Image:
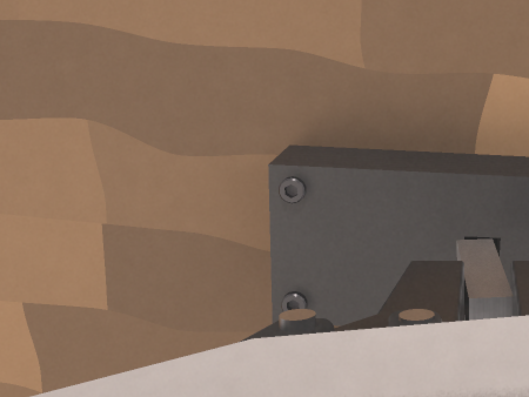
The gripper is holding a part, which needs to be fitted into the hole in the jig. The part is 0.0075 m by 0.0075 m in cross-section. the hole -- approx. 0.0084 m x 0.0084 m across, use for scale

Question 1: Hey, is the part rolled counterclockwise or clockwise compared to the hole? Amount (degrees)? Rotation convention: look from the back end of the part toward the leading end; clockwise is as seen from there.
counterclockwise, 3 deg
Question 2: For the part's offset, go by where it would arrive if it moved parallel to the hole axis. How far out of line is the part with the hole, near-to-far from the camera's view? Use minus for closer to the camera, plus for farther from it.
-5.4 mm
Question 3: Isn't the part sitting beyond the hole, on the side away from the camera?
No
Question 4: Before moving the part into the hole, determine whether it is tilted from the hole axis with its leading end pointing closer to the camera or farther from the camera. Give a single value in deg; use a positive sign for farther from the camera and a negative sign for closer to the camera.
2
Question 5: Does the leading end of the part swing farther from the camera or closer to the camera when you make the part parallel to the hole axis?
closer
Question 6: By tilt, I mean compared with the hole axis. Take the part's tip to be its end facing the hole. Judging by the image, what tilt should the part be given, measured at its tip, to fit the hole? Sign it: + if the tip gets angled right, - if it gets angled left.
5°
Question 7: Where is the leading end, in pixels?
(474, 256)
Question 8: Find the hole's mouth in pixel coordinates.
(481, 254)
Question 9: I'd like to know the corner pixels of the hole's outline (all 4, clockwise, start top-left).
(464, 236), (500, 238), (498, 271), (463, 269)
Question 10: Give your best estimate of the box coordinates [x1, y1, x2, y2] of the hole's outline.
[463, 236, 500, 271]
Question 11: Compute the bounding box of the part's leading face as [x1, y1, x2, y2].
[456, 238, 492, 273]
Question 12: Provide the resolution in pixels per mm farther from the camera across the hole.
4.0
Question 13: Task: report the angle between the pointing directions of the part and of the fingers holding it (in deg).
8 deg
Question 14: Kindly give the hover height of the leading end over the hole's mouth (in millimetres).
15.0 mm
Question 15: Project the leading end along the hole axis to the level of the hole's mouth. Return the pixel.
(475, 232)
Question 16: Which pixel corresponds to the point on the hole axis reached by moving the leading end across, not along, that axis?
(482, 280)
